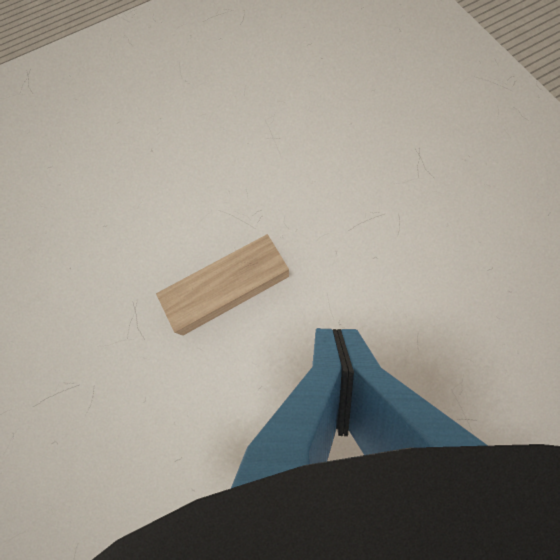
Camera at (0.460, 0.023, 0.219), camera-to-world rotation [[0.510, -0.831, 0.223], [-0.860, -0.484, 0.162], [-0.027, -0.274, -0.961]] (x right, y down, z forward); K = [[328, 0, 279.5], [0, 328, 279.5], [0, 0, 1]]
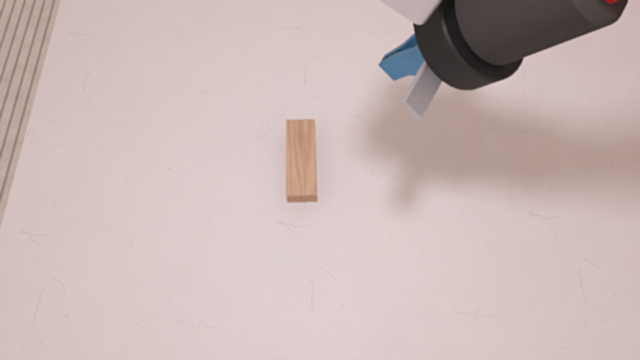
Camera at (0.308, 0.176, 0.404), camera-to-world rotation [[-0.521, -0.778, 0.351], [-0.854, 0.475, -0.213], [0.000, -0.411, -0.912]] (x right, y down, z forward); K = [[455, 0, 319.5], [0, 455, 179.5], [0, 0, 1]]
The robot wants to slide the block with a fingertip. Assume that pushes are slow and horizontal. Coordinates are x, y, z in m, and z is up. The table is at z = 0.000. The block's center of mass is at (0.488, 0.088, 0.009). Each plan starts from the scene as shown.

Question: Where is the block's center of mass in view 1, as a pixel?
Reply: (225, 284)

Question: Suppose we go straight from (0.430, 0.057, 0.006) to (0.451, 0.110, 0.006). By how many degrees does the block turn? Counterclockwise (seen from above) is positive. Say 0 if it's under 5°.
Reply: -24

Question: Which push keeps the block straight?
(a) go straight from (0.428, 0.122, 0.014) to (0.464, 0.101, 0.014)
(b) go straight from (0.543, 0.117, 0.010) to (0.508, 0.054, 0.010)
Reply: (a)

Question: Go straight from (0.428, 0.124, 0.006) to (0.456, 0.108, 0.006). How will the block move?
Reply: It slides along with almost no turn.

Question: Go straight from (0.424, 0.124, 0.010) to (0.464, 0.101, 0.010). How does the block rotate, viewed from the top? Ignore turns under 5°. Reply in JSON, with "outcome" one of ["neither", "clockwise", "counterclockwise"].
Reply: {"outcome": "neither"}

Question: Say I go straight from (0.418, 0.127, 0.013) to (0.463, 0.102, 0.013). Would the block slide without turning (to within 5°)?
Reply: Yes.

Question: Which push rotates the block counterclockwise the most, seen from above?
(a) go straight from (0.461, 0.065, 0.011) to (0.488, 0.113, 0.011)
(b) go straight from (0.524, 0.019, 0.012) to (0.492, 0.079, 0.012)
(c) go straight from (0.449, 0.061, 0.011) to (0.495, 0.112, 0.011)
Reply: (b)
